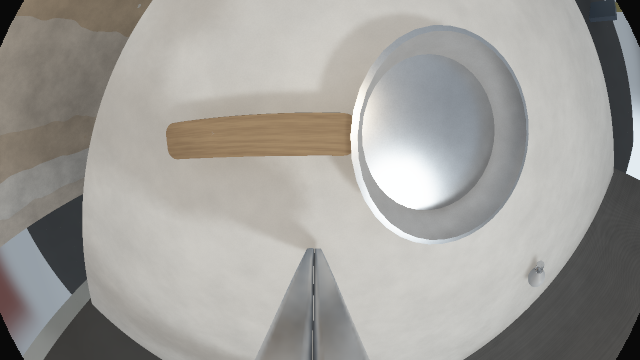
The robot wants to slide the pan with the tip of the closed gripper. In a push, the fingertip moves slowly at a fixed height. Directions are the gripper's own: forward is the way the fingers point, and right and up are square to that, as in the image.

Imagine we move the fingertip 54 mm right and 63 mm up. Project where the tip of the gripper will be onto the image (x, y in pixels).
[396, 174]

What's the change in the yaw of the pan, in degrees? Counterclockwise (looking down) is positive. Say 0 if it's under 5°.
0

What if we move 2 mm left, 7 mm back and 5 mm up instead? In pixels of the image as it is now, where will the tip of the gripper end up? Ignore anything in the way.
[311, 252]

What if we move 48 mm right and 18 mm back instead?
[381, 266]
